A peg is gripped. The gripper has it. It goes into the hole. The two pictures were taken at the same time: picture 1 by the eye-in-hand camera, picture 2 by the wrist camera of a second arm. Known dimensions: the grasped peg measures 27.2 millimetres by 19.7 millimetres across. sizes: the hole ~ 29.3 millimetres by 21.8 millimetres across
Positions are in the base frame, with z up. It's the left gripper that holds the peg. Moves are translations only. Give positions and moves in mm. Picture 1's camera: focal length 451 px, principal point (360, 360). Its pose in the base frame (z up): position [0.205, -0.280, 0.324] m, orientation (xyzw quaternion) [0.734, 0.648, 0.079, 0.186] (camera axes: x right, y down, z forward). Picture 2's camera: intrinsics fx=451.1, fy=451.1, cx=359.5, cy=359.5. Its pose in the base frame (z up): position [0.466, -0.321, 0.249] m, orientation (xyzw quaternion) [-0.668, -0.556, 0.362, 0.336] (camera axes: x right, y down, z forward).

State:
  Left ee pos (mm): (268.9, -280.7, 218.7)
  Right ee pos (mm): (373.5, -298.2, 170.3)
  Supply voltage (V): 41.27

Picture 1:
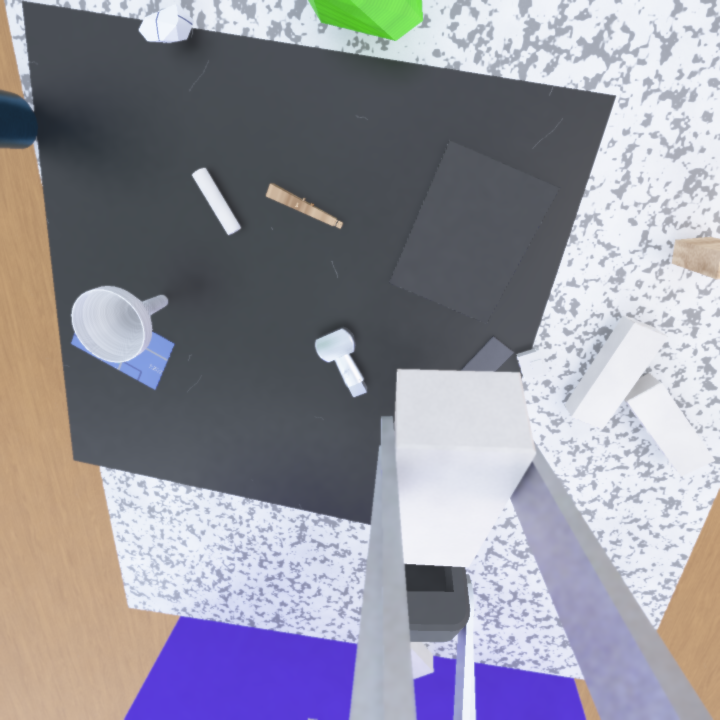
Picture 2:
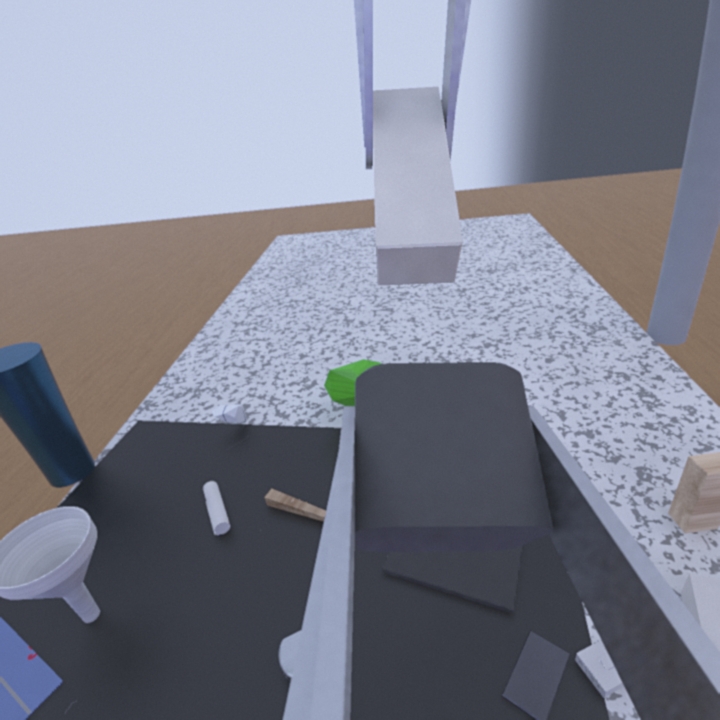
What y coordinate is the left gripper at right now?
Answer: -280.7
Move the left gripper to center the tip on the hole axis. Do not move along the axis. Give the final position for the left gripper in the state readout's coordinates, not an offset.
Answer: (267.7, -280.8, 216.6)
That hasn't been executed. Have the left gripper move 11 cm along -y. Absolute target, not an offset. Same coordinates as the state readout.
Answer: (268.9, -390.7, 218.7)
